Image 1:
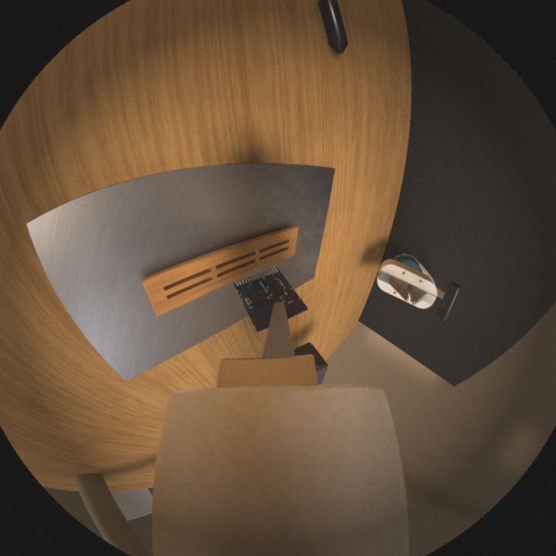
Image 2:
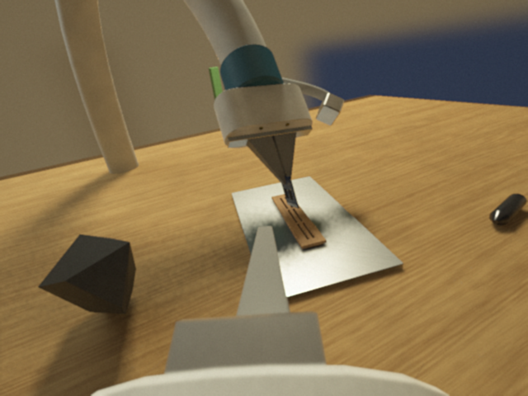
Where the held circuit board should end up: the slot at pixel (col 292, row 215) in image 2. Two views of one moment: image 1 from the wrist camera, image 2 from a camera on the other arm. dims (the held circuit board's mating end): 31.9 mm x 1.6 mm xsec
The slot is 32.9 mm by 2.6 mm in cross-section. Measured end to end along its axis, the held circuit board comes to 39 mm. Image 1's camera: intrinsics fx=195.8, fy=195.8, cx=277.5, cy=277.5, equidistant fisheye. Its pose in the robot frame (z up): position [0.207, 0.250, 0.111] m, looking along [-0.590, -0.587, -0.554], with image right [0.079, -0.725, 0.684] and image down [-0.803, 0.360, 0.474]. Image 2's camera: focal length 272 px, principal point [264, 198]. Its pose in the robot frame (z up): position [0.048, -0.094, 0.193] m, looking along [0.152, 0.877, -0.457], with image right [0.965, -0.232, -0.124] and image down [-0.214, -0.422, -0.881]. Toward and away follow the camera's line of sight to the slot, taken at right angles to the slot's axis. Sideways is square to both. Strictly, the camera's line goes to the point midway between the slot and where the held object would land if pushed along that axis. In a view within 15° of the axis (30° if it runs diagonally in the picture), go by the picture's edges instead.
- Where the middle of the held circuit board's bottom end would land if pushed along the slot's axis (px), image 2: [294, 217]

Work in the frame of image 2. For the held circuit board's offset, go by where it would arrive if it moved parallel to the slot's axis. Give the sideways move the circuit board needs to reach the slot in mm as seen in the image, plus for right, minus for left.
-1.7 mm
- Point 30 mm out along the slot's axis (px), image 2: [290, 194]
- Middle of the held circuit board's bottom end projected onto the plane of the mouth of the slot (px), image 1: [242, 265]
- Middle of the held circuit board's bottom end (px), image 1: [255, 275]

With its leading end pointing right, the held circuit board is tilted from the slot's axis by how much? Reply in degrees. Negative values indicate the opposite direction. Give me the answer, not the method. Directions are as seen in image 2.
10
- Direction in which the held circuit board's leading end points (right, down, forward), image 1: [-0.46, -0.64, 0.62]

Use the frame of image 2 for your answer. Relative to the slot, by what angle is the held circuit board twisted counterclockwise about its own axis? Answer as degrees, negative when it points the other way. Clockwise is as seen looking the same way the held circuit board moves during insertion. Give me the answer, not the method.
9

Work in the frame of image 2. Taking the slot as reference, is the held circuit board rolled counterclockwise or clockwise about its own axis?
Counterclockwise
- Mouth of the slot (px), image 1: [237, 267]

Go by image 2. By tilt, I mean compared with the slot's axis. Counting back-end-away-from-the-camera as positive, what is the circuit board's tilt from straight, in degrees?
13 degrees

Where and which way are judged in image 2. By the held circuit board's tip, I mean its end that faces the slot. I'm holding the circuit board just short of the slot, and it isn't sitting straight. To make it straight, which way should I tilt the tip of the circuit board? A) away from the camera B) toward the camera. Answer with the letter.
A
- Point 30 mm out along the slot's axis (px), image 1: [264, 289]
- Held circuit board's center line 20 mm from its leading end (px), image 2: [288, 190]
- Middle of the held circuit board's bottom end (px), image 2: [293, 206]

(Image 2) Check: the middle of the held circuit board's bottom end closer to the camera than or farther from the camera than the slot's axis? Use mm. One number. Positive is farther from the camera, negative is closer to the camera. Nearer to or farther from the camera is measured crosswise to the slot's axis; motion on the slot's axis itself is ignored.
-3.9

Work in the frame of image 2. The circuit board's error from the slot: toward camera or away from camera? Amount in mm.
Toward camera, 3.9 mm.
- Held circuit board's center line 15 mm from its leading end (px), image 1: [265, 290]
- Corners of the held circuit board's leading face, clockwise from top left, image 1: [233, 282], [277, 267], [277, 269], [233, 284]

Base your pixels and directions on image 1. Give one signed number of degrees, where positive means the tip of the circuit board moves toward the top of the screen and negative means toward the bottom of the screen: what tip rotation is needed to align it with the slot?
-16

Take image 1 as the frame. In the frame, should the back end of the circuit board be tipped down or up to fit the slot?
up
